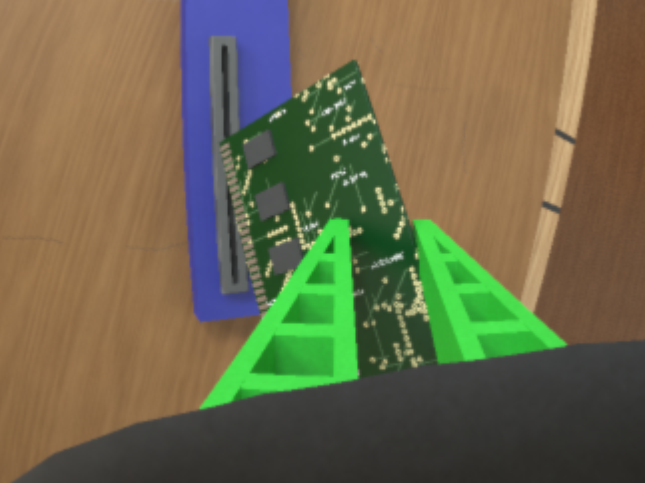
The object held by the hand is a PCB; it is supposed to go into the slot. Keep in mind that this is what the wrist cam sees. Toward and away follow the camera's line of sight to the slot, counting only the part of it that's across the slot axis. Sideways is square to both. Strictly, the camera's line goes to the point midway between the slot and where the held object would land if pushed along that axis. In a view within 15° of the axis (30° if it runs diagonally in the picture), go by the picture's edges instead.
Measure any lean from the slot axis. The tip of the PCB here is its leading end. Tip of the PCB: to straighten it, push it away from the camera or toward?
Away

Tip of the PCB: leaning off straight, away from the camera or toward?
Toward

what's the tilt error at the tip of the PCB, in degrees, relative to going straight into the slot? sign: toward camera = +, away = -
+19.7°

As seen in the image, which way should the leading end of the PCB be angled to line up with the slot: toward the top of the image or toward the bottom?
top

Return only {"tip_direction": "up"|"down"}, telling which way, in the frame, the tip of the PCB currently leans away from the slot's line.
{"tip_direction": "down"}

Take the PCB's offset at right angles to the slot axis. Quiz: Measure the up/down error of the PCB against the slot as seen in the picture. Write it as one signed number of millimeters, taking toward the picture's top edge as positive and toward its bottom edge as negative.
-25 mm

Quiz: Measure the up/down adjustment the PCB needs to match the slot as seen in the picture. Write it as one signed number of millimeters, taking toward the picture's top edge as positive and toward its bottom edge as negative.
+25 mm

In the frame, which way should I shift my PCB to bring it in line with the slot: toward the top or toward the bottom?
top
